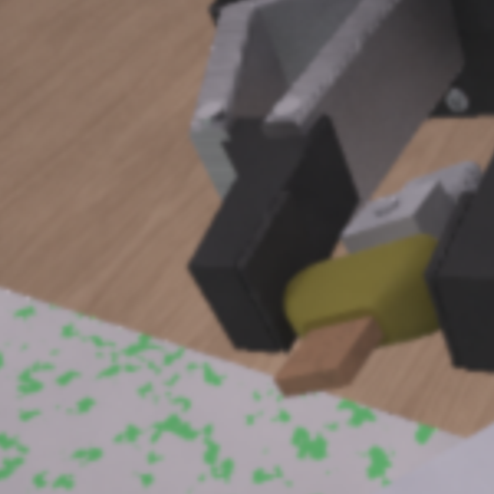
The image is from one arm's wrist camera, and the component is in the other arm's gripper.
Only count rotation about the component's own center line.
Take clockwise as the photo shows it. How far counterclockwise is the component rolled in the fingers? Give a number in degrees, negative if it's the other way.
17
